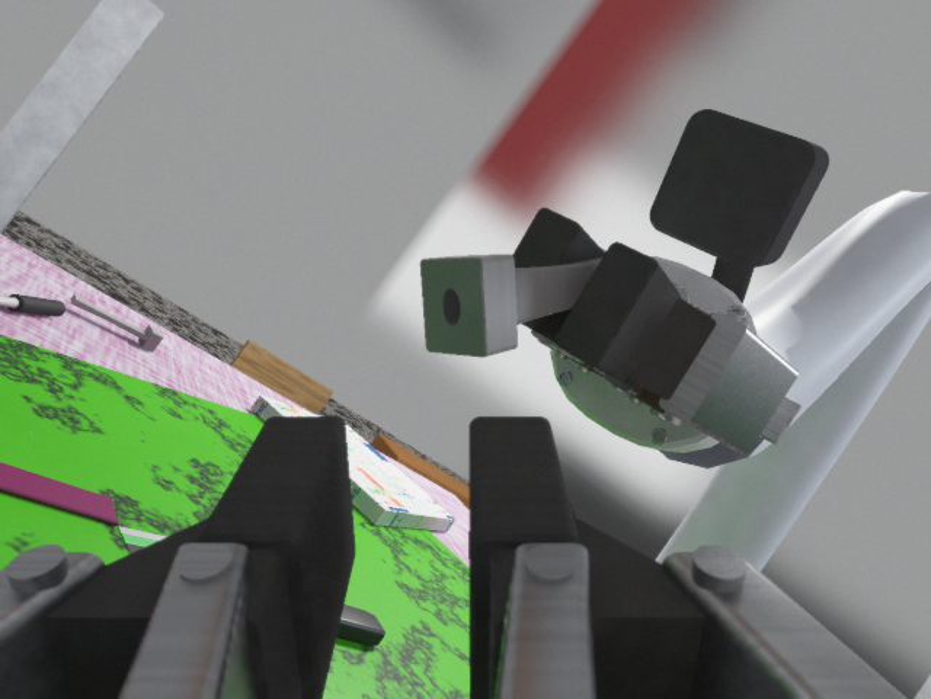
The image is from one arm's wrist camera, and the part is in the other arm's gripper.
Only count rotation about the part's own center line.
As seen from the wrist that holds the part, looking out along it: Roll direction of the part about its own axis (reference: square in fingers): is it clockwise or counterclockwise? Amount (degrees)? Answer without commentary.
26 degrees clockwise
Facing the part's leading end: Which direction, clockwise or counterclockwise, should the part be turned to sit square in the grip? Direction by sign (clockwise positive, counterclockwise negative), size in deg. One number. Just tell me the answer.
26
